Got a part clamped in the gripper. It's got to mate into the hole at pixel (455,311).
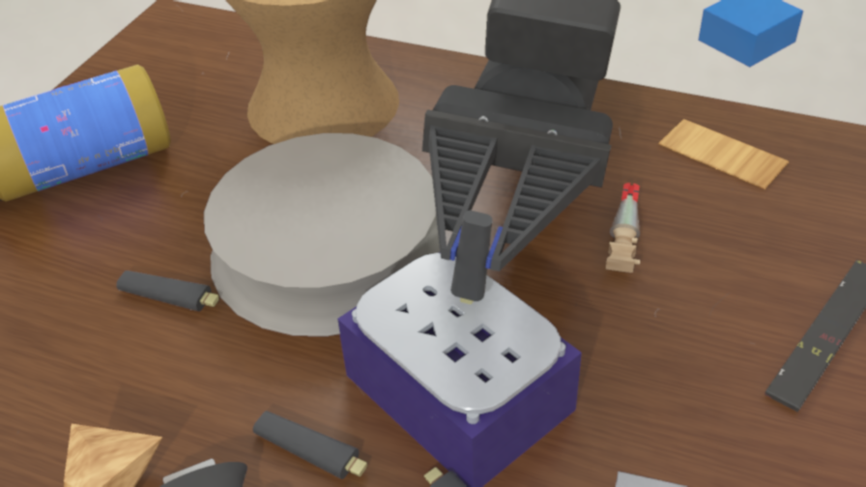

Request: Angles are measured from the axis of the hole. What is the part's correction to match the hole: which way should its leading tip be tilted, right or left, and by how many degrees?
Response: Right, 5.5 degrees

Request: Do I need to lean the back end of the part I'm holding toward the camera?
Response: No.

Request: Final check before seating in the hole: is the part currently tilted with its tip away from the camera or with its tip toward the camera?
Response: It is tilted with its tip 6.7° away from the camera.

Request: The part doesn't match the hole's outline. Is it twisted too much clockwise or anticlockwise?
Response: anticlockwise

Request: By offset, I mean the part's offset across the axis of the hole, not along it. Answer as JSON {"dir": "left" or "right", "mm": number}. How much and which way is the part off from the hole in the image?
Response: {"dir": "right", "mm": 4.9}

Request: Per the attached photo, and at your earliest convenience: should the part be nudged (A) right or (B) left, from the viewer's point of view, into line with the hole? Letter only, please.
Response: B

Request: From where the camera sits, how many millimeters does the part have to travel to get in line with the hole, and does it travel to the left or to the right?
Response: 4.9 mm, to the left

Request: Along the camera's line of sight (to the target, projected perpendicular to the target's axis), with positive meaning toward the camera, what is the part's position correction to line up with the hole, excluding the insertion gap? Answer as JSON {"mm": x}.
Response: {"mm": 3.3}

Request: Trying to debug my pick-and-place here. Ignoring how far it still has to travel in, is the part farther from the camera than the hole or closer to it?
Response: Farther
